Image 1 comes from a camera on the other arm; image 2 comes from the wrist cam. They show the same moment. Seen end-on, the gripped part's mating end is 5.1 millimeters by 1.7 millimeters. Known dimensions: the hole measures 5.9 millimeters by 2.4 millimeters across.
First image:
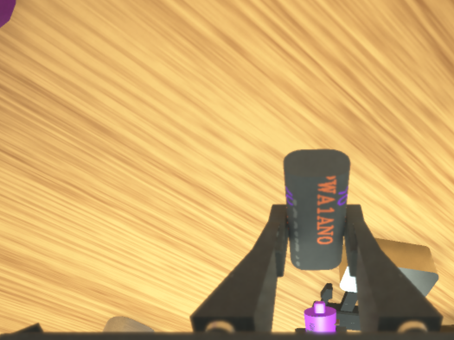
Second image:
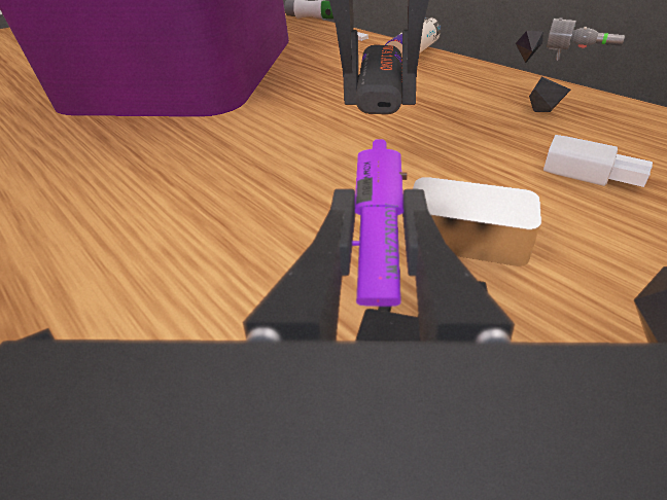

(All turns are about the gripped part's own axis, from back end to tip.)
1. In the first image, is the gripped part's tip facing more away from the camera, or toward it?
Toward
